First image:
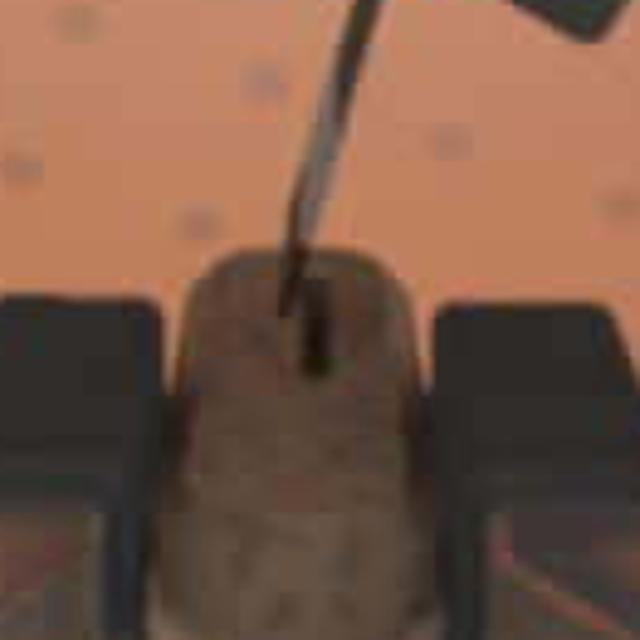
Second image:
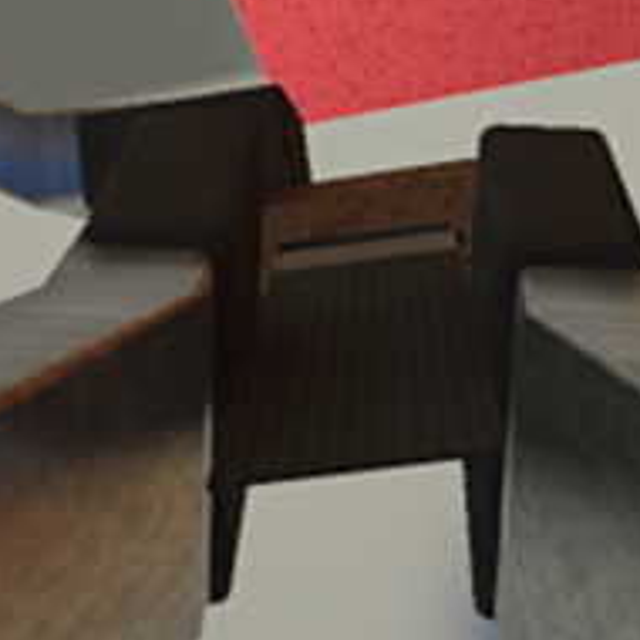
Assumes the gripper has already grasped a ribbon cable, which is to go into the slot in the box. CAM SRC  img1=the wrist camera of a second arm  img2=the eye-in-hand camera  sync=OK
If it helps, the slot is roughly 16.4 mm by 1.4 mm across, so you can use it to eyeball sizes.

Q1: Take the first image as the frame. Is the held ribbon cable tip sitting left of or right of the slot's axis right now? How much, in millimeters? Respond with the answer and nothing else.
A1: Left, 1.5 mm
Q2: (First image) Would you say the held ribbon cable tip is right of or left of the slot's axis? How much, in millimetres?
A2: Left, 1.5 mm
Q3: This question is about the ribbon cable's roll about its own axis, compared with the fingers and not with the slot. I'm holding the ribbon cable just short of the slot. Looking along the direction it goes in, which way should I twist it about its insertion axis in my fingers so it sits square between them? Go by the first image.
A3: Clockwise
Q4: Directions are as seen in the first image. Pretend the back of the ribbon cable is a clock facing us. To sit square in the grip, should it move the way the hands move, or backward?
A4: It should move the way the hands move, 10°.
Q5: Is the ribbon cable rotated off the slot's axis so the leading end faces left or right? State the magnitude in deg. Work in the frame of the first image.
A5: Left, 15°
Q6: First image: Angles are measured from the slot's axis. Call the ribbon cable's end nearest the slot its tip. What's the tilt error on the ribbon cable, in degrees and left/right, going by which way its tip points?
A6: 15° left
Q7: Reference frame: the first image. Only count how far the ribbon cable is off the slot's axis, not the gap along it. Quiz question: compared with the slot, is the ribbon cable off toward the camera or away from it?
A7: Toward it
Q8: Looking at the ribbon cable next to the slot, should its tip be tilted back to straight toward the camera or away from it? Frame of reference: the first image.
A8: Its tip should be tilted back toward the camera.
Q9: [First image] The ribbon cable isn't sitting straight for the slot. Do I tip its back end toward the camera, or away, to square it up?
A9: Away
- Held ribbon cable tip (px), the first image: [287, 263]
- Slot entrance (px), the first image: [316, 321]
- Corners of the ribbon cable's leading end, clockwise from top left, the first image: [287, 213], [297, 216], [288, 321], [276, 318]
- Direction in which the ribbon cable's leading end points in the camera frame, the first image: [-0.27, 0.92, 0.30]
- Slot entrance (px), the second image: [376, 252]
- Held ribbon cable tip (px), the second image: [365, 235]
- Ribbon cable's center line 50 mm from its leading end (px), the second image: [356, 447]
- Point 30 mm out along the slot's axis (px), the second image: [379, 239]
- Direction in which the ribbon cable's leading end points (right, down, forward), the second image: [0.03, -0.06, 1.00]
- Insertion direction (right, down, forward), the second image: [0.02, 0.21, 0.98]
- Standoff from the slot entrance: 3.4 mm
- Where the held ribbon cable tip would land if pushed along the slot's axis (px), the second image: [365, 237]
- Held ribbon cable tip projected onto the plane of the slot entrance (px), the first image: [287, 325]
